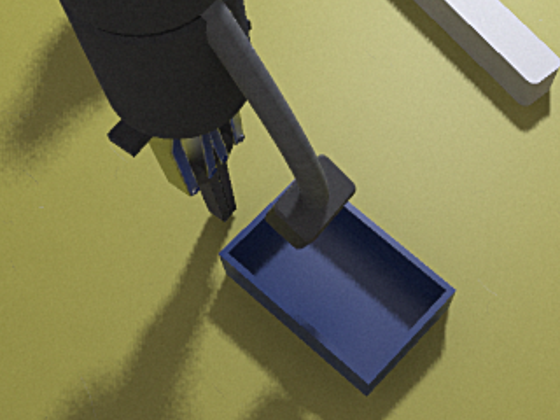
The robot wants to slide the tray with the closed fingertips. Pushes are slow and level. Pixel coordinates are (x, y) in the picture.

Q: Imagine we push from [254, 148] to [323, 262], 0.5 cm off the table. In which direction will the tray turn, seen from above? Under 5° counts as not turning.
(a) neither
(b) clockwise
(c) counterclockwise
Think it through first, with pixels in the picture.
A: In the picture, it goes mostly down.
The center of mass is at [336, 284].
The push's line passes through the center of mass.
Pushing down, through the center of mass, slides it with almost no turn.
Answer: a
